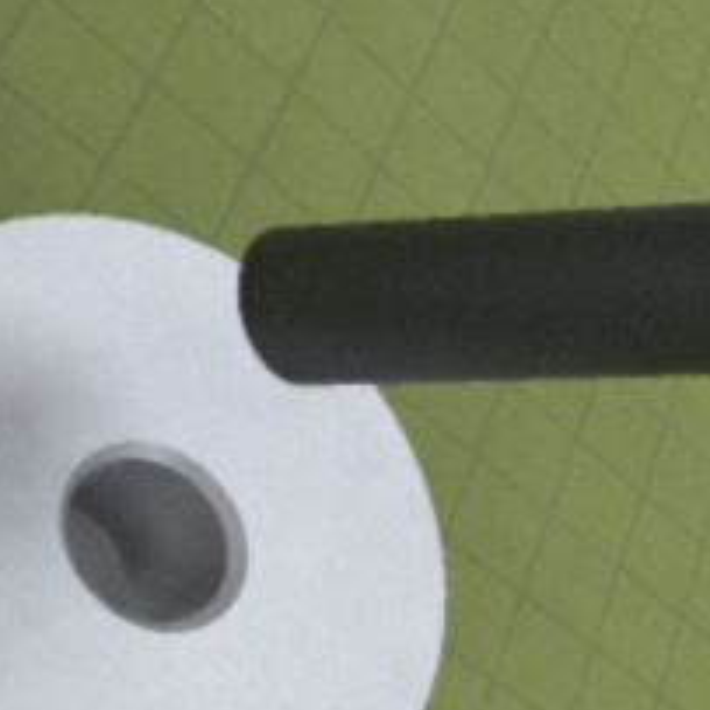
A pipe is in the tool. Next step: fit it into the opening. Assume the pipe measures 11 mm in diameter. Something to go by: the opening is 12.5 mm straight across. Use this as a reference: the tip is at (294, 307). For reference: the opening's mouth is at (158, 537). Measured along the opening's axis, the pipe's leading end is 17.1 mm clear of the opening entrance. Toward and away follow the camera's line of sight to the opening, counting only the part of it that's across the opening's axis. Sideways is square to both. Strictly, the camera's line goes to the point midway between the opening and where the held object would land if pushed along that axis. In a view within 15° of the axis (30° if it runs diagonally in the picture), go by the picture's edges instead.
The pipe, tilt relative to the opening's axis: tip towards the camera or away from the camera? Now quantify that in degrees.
Towards, 7.9°
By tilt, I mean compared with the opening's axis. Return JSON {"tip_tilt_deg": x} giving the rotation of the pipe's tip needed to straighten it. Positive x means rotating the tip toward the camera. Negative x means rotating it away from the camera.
{"tip_tilt_deg": -7.9}
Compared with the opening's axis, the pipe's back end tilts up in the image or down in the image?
Down
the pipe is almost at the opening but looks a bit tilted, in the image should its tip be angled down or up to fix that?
its tip should be angled down.
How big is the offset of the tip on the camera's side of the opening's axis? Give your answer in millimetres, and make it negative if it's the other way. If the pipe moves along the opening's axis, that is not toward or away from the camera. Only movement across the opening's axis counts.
-6.8
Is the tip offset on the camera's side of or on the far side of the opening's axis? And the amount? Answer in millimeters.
Far side, 6.8 mm
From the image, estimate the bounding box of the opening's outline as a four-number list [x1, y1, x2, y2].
[73, 454, 236, 619]
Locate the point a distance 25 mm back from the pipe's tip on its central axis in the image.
(607, 294)
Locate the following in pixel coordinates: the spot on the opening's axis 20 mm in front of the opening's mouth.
(328, 476)
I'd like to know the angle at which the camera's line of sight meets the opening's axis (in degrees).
34.9°
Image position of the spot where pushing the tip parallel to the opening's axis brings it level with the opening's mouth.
(152, 369)
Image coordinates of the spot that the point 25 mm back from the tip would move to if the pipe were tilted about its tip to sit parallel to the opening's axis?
(540, 199)
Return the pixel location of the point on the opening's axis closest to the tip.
(302, 485)
